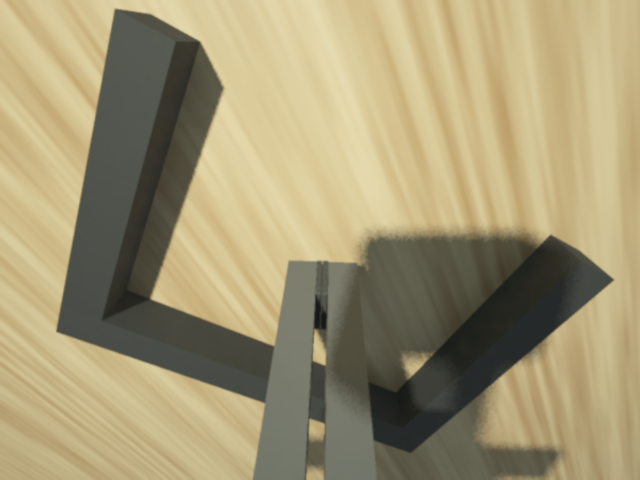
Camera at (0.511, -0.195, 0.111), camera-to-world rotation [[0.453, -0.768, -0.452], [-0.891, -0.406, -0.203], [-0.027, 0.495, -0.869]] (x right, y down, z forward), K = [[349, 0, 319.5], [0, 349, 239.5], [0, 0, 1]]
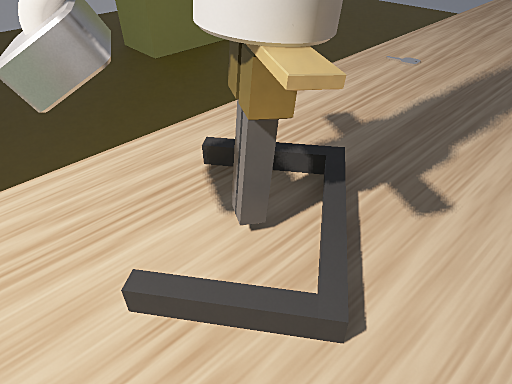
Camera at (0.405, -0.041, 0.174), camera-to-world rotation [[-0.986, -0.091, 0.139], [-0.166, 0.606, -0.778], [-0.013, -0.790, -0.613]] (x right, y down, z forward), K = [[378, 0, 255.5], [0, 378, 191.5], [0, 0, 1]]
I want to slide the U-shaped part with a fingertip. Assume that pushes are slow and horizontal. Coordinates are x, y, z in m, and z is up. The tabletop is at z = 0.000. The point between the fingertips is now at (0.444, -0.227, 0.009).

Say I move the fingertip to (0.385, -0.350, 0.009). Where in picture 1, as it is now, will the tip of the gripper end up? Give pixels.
(485, 454)

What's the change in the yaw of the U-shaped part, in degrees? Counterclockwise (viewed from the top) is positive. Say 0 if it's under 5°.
-11

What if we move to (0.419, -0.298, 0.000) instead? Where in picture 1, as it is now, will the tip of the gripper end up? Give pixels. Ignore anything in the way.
(436, 366)
